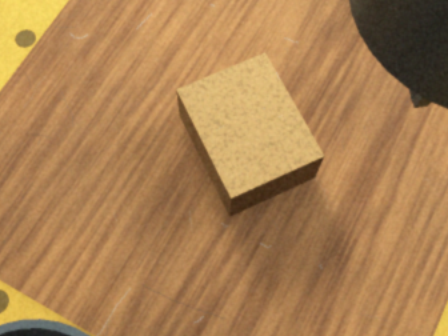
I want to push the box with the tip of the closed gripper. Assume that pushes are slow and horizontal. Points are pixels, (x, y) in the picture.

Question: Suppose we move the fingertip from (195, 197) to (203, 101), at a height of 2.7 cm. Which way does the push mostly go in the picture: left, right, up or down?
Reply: up

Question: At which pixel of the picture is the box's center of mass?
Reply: (247, 134)

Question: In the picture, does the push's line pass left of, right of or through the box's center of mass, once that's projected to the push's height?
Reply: Left of it

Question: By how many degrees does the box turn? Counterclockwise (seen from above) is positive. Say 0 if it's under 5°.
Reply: -19
